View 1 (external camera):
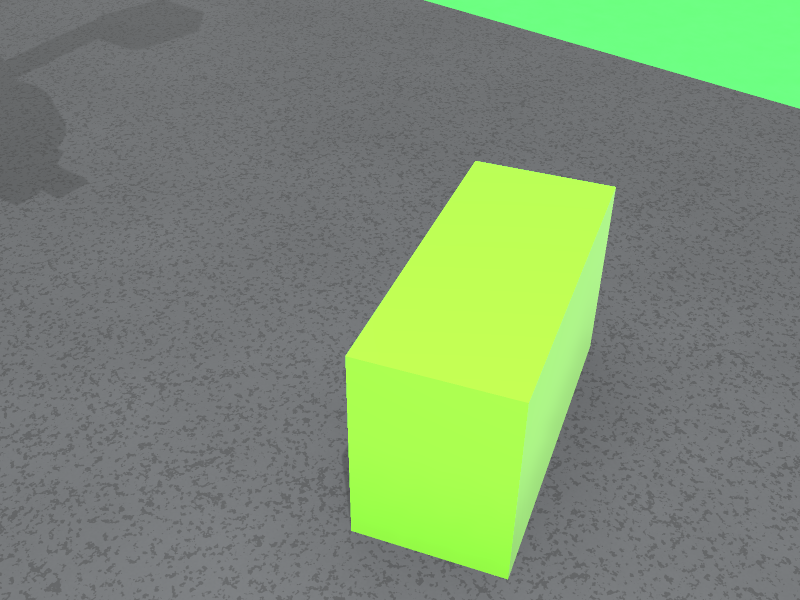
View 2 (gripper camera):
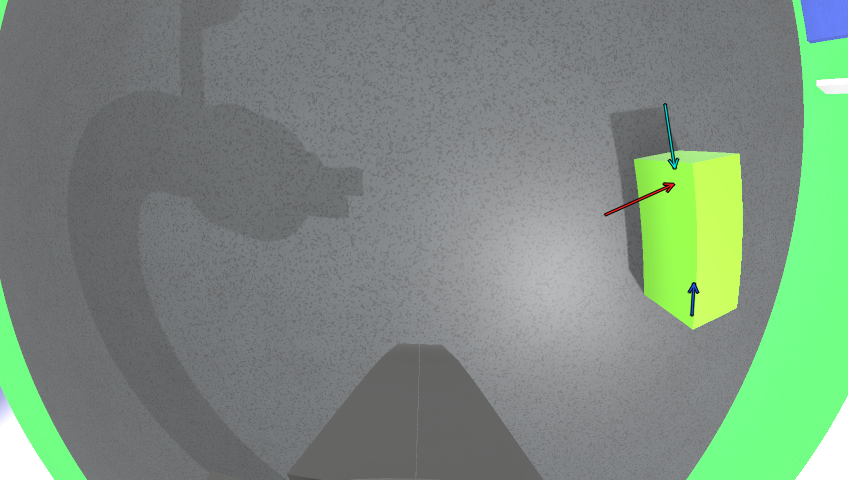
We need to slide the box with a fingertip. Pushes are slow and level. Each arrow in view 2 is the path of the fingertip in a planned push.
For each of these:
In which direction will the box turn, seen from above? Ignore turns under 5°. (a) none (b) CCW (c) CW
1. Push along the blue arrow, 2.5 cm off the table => a
